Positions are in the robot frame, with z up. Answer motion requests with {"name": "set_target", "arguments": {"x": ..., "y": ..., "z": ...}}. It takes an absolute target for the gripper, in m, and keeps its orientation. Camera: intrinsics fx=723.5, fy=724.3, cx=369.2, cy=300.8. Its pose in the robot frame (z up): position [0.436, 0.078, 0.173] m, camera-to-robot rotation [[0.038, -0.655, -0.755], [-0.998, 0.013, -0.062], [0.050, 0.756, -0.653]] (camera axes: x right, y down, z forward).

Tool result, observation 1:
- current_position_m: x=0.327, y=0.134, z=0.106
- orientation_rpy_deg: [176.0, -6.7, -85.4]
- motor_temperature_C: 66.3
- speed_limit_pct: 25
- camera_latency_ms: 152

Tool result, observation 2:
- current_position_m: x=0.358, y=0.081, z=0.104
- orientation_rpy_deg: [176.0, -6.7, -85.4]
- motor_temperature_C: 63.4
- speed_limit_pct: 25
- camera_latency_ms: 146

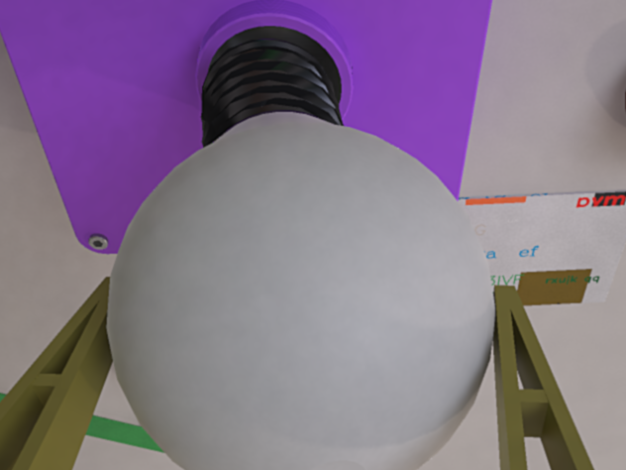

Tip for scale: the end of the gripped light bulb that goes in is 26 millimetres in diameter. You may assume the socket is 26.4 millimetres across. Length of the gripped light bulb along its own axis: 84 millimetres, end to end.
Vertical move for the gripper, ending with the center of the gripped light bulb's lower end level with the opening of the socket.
{"name": "set_target", "arguments": {"x": 0.358, "y": 0.081, "z": 0.101}}

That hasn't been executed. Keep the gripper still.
{"name": "set_target", "arguments": {"x": 0.358, "y": 0.081, "z": 0.104}}

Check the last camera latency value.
146 ms
